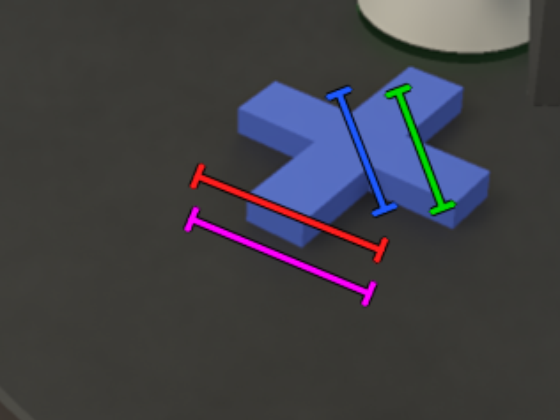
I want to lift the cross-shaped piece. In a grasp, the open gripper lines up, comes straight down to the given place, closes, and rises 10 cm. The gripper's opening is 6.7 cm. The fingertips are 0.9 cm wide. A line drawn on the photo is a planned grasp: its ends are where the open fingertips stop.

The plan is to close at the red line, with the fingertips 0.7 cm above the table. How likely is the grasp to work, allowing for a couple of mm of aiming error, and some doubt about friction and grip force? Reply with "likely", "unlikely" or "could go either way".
likely
